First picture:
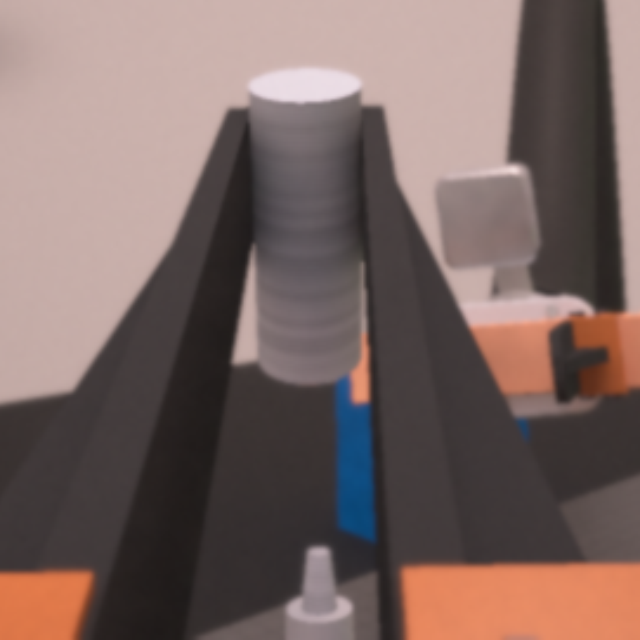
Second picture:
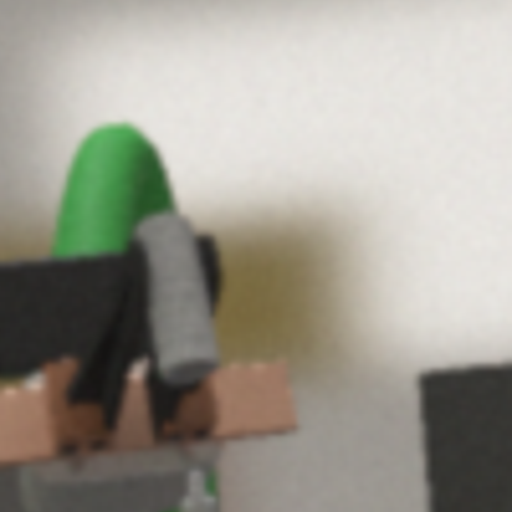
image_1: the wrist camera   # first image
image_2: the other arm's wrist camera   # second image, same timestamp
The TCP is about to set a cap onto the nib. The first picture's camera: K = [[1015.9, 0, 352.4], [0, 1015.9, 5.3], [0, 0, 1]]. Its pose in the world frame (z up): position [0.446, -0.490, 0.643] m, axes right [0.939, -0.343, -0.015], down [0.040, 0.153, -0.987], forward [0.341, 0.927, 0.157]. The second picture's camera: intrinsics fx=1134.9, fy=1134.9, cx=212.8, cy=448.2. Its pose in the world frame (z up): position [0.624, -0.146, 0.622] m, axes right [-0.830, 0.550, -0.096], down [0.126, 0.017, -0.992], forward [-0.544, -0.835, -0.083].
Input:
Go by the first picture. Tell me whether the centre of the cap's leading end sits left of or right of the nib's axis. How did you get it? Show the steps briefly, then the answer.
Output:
Bottom at (310, 355), nib at (318, 551)
Gap along the axis ≈ 23.0 mm
Pushed straight on, it lands at (312, 548)
Its miss has a component of 6.8 px left
Scale that way ≈ 8.1 px/mm
Offset = 6.8 / 8.1 = 0.8 mm
=> Left

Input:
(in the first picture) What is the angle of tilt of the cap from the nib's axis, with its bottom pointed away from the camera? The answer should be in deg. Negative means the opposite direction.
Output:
22
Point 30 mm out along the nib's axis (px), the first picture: (316, 299)
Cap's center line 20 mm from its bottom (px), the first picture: (307, 209)
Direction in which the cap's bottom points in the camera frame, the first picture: [0.01, 0.98, 0.22]
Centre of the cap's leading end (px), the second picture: (191, 370)
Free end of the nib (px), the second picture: (196, 472)
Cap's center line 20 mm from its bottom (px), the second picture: (175, 290)
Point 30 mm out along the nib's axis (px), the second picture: (183, 340)
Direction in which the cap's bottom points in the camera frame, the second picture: [0.18, 0.94, -0.28]
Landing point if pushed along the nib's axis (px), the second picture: (201, 472)
